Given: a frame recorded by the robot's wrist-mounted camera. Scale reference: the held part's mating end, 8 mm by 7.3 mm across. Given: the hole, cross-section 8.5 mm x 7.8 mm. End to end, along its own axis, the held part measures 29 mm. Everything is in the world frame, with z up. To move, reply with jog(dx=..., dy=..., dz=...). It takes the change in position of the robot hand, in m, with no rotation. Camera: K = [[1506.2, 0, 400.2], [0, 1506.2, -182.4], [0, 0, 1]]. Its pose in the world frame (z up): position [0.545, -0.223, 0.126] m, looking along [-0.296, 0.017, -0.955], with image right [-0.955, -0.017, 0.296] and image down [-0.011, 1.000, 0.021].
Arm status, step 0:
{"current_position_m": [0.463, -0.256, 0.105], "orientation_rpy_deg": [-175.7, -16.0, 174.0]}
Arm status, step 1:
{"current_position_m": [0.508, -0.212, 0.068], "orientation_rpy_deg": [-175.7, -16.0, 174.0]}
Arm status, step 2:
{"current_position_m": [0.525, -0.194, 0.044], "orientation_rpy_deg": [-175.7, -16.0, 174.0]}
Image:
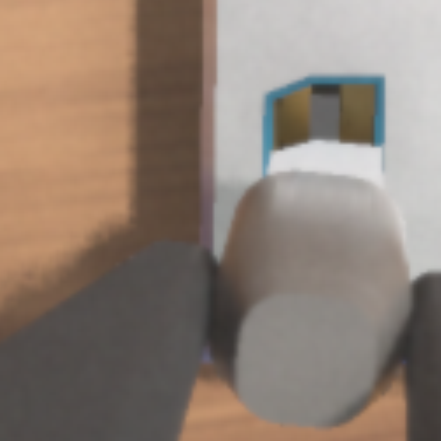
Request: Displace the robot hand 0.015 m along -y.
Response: jog(dx=0.000, dy=-0.015, dz=0.000)
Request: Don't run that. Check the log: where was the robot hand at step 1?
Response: [0.508, -0.212, 0.068]
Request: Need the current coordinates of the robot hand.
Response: [0.525, -0.194, 0.044]
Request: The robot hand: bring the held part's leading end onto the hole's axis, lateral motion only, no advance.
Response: jog(dx=0.000, dy=-0.001, dz=0.000)
